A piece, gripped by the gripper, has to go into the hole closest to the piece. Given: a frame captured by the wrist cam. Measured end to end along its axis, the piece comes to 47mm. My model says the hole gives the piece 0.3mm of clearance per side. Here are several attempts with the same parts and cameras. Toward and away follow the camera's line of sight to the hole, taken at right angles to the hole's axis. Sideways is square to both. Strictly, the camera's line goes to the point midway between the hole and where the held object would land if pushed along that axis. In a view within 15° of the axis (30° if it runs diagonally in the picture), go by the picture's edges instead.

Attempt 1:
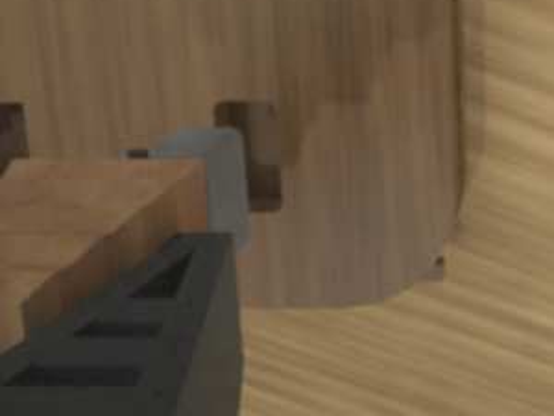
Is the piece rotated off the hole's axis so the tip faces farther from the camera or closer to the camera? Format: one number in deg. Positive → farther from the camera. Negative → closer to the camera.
0
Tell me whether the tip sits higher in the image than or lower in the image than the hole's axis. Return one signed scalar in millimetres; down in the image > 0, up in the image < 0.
0.0
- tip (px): (215, 185)
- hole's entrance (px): (248, 157)
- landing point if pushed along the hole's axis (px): (248, 157)

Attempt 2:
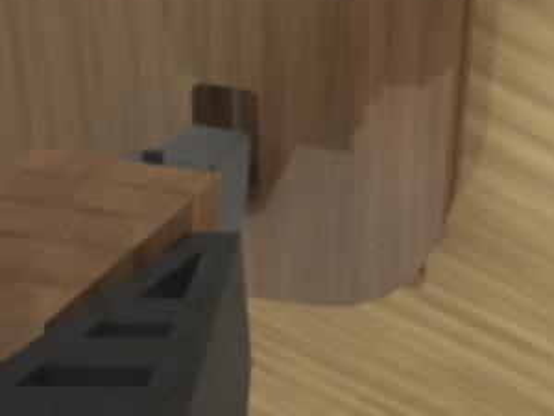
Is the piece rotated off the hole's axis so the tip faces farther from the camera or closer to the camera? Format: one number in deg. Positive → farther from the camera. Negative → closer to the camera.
7
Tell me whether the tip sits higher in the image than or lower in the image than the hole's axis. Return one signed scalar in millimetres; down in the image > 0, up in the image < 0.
3.3
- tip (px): (216, 185)
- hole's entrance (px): (225, 144)
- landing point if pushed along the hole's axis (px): (225, 176)

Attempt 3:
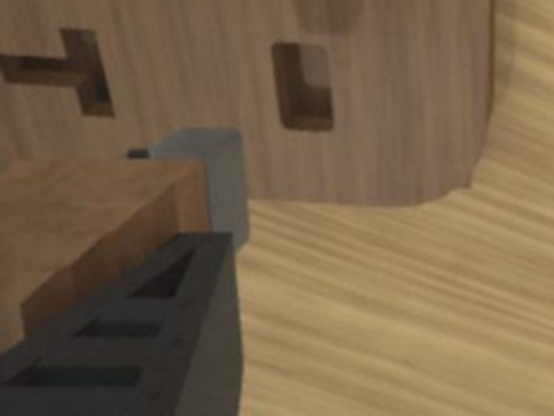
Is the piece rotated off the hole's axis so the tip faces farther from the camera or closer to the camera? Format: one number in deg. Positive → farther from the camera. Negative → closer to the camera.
13
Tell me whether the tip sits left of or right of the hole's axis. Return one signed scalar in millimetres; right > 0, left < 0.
-2.7
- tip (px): (215, 185)
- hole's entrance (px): (303, 88)
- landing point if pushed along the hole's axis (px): (285, 87)

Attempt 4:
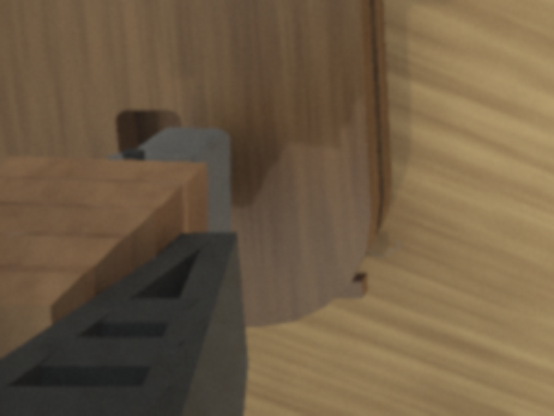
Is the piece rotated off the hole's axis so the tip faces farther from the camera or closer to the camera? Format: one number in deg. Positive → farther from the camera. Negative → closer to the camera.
3
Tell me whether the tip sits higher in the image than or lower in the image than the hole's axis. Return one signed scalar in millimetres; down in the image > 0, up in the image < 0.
5.9
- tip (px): (198, 185)
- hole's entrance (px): (153, 169)
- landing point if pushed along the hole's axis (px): (215, 172)

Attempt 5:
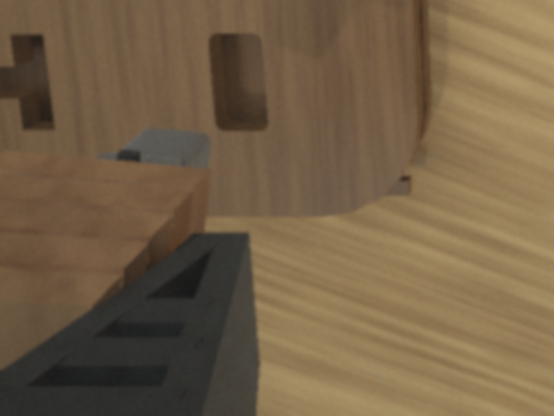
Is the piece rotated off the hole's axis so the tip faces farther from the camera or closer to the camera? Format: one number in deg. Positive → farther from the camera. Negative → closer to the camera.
8
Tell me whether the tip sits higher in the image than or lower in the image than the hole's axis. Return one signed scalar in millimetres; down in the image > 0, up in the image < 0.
7.9
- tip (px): (173, 187)
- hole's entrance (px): (238, 82)
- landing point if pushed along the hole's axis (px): (263, 117)

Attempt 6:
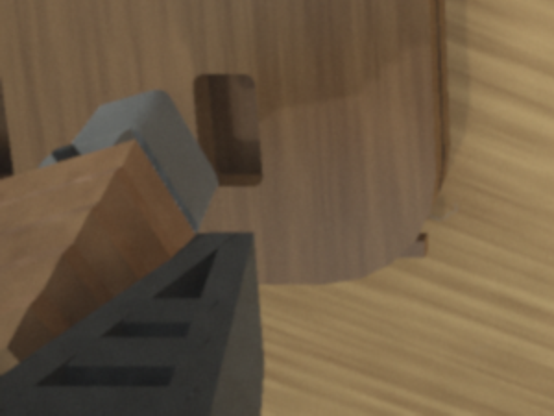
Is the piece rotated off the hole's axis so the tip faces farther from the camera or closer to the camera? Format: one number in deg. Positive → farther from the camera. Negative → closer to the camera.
1
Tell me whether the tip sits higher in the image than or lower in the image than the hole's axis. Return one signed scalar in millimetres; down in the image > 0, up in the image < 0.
-3.8
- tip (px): (162, 145)
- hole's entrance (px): (228, 131)
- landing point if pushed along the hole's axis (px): (204, 118)

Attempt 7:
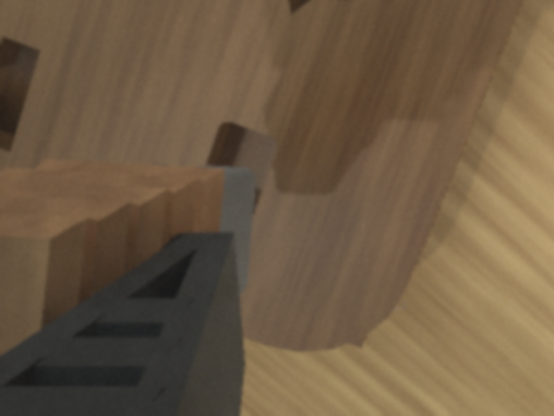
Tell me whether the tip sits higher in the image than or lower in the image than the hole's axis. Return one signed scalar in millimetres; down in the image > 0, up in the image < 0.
4.2
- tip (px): (221, 228)
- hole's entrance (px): (233, 180)
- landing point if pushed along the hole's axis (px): (260, 190)

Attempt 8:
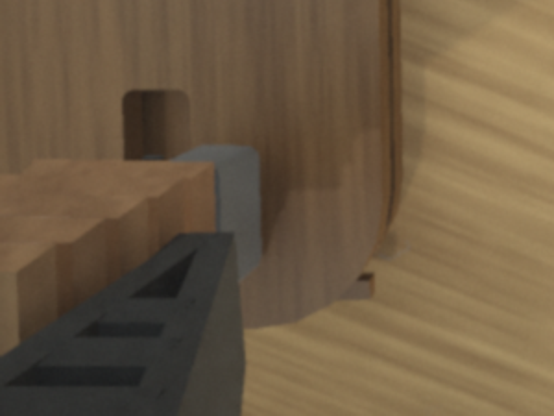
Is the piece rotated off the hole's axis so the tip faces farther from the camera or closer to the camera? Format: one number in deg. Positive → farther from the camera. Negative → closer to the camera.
-3
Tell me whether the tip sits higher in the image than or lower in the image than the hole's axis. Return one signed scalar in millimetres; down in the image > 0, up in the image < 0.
12.0
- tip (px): (230, 205)
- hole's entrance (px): (157, 153)
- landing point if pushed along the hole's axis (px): (231, 204)
